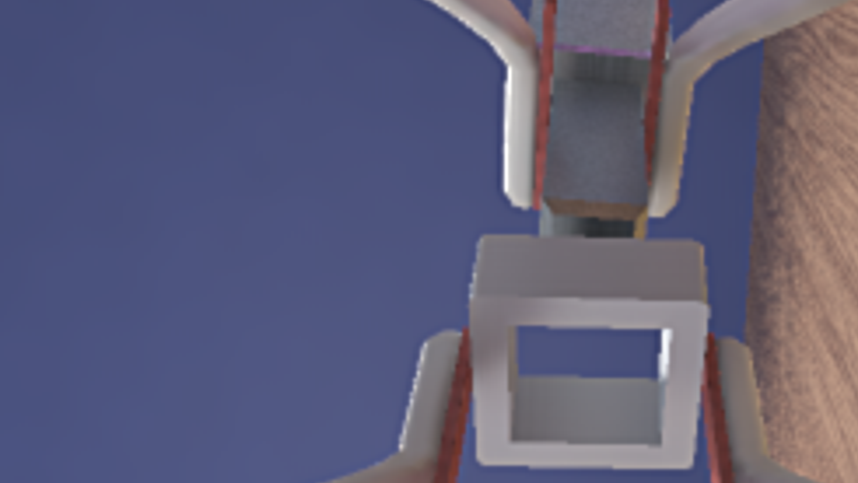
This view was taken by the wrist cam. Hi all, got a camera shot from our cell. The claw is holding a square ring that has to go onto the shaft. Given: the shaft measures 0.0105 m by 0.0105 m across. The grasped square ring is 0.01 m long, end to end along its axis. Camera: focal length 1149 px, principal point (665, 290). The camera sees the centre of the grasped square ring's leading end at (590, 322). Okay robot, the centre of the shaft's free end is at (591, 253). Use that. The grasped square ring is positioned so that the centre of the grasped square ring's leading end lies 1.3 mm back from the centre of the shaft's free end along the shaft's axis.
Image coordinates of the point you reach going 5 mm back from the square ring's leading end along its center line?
(588, 354)
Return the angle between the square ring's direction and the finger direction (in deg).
5.8 deg
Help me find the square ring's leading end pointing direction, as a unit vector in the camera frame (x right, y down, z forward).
[-0.03, -0.61, 0.79]
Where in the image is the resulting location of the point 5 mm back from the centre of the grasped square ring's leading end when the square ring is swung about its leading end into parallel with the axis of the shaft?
(589, 350)
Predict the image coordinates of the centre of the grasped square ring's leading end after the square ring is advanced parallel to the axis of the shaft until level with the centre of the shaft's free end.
(590, 315)
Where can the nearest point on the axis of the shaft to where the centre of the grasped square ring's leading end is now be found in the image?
(591, 260)
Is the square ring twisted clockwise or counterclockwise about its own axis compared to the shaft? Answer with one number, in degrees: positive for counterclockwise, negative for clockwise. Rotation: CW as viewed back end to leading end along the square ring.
3.0
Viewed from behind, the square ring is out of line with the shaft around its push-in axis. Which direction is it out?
Counterclockwise
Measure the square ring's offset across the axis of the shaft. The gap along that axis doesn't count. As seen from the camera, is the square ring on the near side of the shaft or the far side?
far
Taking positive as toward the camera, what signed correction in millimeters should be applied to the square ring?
+7.4 mm
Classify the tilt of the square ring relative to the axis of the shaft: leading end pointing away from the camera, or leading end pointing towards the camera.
Towards
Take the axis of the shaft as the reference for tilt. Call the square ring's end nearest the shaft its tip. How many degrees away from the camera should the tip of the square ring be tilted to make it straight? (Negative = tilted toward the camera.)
5.8°
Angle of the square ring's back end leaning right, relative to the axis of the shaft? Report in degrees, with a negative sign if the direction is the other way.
-0.5
